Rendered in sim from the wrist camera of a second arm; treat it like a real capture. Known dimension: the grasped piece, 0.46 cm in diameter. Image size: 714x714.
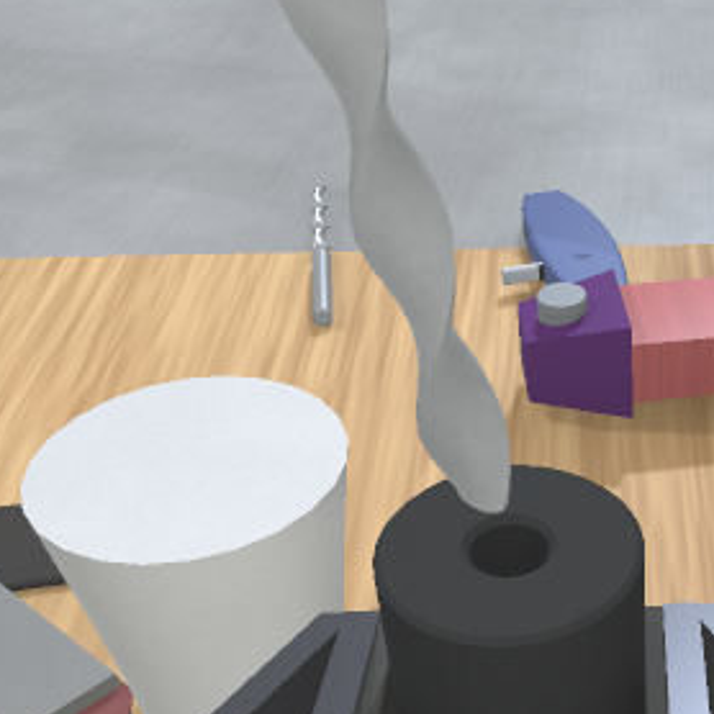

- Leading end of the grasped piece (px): (482, 494)
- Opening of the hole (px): (509, 544)
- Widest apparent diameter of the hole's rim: 81 px
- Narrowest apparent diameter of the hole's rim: 53 px
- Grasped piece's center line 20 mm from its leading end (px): (375, 141)
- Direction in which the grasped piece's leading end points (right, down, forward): [0.17, 0.80, 0.58]
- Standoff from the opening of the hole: 7.3 mm
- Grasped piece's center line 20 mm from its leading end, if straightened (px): (447, 148)
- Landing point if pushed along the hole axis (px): (492, 592)
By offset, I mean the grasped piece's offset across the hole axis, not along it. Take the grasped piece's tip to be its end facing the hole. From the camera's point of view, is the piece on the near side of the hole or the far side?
The near side.
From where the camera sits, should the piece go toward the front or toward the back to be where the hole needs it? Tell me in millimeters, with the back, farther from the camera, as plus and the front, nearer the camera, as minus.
+4.0 mm
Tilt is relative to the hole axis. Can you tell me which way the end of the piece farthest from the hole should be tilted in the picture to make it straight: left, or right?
Right
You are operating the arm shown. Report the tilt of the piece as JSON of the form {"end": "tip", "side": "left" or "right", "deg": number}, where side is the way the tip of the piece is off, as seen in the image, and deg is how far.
{"end": "tip", "side": "right", "deg": 9}
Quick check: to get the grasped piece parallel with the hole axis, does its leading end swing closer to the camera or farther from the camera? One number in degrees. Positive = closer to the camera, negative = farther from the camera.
-6
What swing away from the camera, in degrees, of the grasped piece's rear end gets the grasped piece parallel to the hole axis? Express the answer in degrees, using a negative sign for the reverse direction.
-6
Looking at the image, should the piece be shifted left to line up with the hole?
No
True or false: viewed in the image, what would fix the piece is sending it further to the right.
True
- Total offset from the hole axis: 4.2 mm
